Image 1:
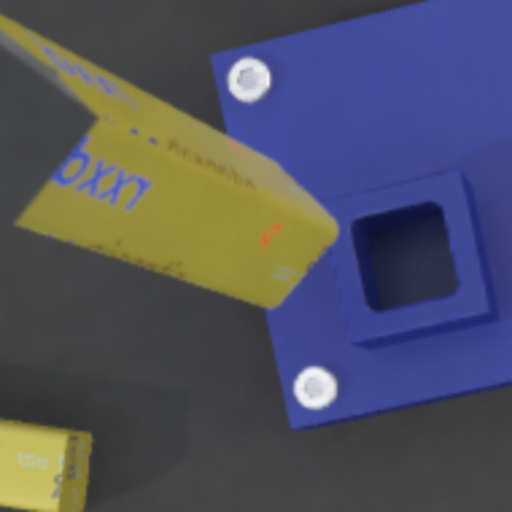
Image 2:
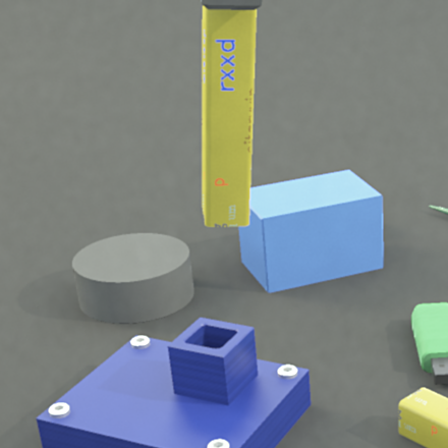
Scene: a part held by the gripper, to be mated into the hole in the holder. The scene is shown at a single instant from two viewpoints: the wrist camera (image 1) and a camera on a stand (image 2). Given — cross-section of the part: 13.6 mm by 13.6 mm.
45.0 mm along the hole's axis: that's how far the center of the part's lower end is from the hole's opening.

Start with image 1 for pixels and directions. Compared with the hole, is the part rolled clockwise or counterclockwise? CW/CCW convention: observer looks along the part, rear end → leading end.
Counterclockwise
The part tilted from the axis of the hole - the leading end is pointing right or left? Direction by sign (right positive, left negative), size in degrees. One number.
11
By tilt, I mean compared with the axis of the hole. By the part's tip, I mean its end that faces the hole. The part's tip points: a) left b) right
b
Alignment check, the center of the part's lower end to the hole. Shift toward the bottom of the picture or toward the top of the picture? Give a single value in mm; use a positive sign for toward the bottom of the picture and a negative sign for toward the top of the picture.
-2
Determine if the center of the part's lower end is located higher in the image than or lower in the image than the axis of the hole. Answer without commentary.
Lower
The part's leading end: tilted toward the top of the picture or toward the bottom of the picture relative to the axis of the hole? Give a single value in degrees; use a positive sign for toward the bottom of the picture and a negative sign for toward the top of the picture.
3
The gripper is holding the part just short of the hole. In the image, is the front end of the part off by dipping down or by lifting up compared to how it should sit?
down
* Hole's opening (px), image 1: [403, 256]
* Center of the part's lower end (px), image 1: [270, 234]
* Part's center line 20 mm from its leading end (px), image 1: [199, 204]
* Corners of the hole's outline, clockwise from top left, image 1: [347, 219], [440, 197], [459, 292], [367, 313]
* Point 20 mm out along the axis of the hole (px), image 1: [383, 240]
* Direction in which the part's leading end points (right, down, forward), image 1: [0.30, -0.03, 0.95]
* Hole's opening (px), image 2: [211, 335]
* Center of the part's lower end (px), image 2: [225, 214]
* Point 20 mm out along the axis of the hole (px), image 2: [205, 282]
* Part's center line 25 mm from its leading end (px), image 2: [226, 142]
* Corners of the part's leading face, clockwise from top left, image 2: [201, 203], [245, 202], [250, 226], [205, 227]
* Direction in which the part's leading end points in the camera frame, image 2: [-0.10, 0.77, 0.63]
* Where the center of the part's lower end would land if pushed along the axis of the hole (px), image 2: [237, 341]
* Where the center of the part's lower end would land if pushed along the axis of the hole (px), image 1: [335, 270]
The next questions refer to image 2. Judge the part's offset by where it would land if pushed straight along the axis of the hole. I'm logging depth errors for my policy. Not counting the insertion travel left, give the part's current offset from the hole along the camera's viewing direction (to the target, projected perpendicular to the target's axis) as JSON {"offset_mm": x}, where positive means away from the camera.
{"offset_mm": -6}
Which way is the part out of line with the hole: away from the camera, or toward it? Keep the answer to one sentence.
It is out of line toward the camera.
